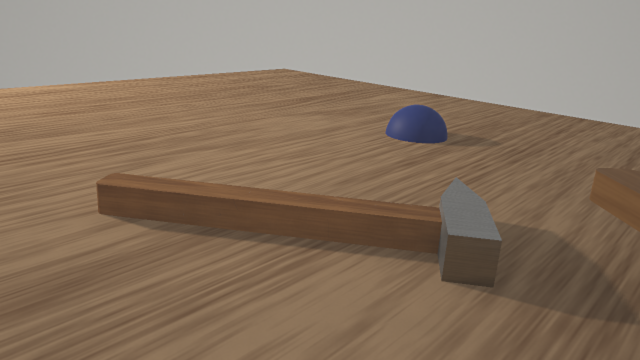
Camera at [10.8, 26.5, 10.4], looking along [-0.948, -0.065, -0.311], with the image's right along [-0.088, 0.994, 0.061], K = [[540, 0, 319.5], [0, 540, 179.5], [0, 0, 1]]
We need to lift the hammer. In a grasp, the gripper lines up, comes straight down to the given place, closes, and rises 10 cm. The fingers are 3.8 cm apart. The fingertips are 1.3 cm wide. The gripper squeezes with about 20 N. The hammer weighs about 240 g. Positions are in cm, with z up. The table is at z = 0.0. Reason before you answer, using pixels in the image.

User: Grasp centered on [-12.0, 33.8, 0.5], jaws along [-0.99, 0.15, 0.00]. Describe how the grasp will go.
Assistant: Open fingertips: [517, 267] and [509, 232]
Their height above the table: 0.5 cm
Way in: clear.
Between the pads: nothing. They close 0.5 cm to the side of it.
Answer: The fingers miss it, and close on air.
